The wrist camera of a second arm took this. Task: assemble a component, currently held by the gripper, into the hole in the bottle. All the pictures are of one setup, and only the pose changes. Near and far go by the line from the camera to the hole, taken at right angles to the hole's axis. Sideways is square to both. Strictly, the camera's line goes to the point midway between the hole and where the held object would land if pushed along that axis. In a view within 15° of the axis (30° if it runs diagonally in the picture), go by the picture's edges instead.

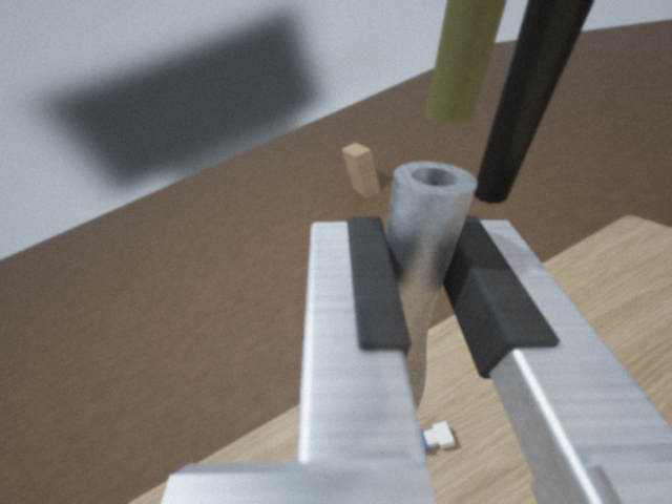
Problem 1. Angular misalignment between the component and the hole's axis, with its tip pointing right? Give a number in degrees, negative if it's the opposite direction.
0.0
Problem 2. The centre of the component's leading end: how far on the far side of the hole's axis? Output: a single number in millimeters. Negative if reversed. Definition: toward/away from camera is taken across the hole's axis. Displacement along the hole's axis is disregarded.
0.0
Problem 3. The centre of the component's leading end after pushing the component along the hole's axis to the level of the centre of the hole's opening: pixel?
(434, 176)

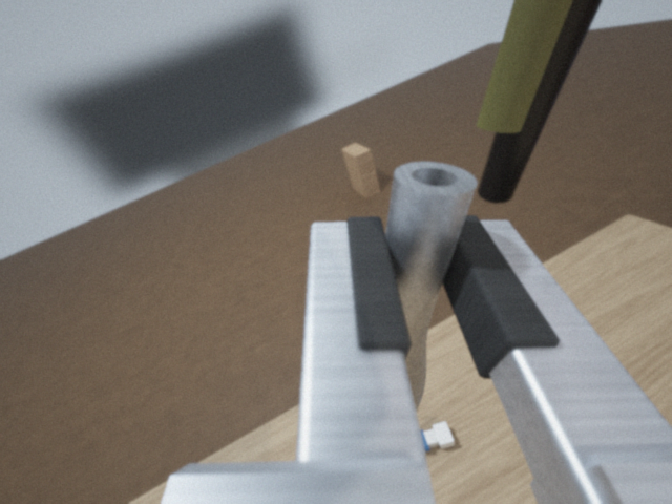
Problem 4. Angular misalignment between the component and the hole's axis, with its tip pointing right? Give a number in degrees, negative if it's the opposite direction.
0.0
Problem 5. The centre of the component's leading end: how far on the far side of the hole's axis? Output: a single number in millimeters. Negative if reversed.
8.1
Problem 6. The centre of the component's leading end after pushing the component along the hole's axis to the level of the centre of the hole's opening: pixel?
(484, 166)

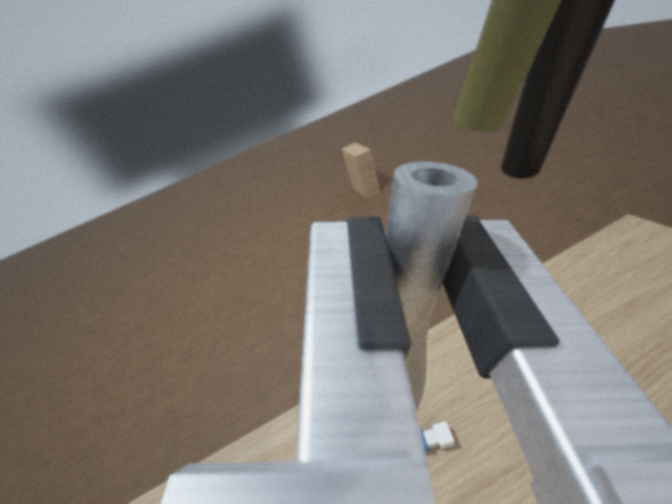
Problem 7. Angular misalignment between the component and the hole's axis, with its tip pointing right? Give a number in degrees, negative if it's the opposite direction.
-4.3
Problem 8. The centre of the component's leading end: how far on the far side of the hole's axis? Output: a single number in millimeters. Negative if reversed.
-0.1
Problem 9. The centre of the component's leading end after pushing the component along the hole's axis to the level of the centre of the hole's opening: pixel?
(459, 180)
